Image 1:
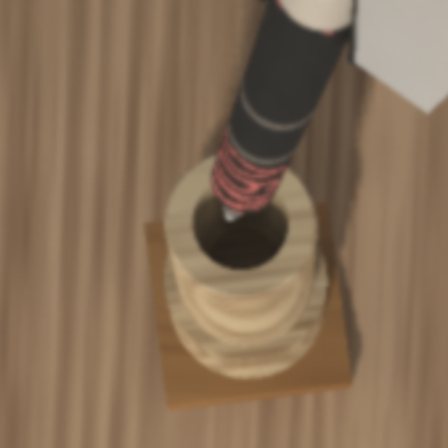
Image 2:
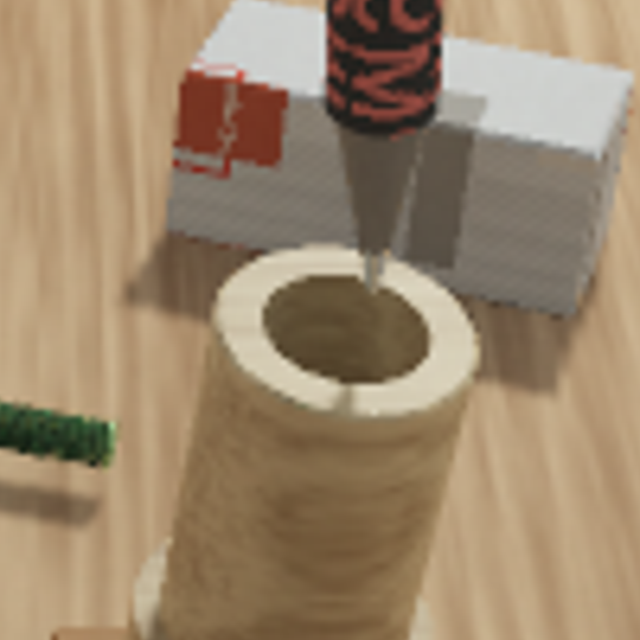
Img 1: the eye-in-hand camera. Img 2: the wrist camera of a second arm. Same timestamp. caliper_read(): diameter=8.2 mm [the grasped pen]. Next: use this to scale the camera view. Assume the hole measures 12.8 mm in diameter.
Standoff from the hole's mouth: 4 mm
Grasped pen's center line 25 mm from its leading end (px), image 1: [251, 161]
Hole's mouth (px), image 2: [346, 328]
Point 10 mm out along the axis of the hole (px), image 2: [369, 224]
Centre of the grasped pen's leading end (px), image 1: [229, 216]
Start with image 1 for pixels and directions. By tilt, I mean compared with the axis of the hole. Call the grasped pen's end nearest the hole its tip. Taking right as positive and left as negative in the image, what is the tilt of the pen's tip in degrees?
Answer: -8°
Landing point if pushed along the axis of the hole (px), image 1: [230, 224]
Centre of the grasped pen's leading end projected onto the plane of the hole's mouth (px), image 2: [364, 328]
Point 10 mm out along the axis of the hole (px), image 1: [238, 201]
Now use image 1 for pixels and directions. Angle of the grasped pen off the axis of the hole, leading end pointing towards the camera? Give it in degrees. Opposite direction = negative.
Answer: -2
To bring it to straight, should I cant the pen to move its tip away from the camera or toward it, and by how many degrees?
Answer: Tip toward the camera, 2°
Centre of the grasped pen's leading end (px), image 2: [372, 289]
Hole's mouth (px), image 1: [240, 223]
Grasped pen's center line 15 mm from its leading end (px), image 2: [380, 127]
